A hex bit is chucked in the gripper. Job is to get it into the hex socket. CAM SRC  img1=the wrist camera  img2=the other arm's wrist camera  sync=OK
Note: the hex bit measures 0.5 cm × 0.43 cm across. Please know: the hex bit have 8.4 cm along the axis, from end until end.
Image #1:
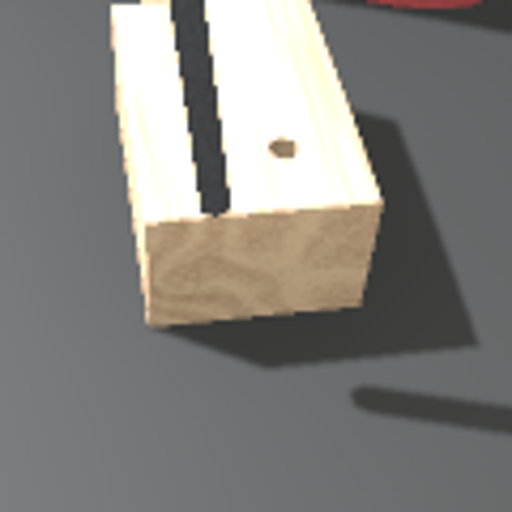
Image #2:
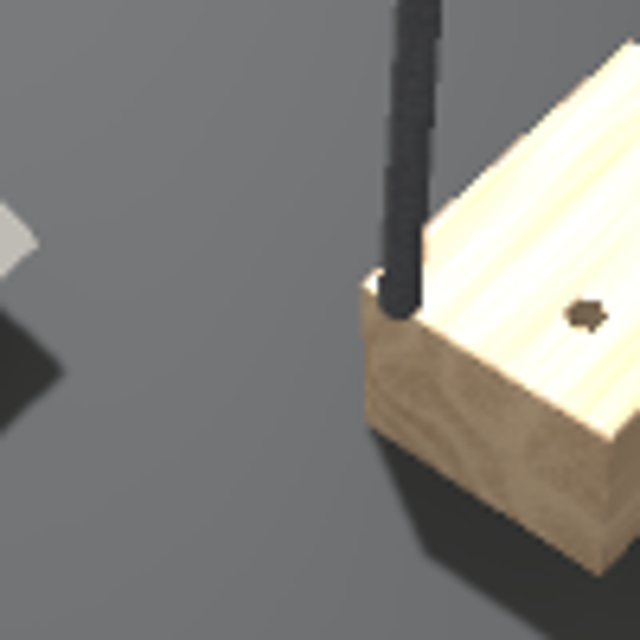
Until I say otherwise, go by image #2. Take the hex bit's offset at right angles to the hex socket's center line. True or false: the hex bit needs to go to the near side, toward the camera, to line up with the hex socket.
False
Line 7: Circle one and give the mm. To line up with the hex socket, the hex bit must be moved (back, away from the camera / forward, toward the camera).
Back, away from the camera, 5.4 mm
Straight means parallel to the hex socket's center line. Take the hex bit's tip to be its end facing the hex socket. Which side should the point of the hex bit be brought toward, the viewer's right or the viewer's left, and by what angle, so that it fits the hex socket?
The viewer's right, 3°
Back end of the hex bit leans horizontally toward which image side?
Right
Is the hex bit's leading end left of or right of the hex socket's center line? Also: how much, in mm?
Left, 21.1 mm
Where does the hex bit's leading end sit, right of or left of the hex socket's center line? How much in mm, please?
Left, 21.1 mm
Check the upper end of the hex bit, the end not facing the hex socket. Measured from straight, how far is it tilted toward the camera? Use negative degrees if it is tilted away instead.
-14°
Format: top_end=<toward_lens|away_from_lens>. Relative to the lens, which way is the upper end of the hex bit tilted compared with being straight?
top_end=away_from_lens
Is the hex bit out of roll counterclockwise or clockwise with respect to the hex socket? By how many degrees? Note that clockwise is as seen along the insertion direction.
Unclear from this view: probably between 15 degrees clockwise and 19 degrees counterclockwise. I'd look again from closer, or from another side.
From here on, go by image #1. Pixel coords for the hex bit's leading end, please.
[215, 208]
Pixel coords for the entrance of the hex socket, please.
[284, 148]
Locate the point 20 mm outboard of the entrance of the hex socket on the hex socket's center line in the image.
[294, 48]
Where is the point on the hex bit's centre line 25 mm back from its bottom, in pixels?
[193, 47]
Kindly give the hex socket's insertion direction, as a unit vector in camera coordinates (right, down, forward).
[0.04, 0.54, 0.84]
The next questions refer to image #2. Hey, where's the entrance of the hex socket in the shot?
[585, 315]
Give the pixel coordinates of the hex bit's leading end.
[398, 309]
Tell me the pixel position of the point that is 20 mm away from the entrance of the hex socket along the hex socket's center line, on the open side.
[593, 194]
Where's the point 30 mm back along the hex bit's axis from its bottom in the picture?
[414, 75]
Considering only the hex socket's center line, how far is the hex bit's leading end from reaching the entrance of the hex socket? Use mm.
6.5 mm
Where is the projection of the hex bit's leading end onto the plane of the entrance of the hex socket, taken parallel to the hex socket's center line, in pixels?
[399, 347]
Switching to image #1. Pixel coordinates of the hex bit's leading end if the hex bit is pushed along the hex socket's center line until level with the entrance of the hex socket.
[214, 239]
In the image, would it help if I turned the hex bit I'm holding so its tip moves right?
No
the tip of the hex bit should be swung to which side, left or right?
left
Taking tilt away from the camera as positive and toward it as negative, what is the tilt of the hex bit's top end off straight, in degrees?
+11°
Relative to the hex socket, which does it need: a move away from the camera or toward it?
away
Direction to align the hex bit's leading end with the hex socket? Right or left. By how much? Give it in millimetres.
Right, 9.3 mm
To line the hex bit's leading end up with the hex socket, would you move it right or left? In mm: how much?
Right, 9.3 mm
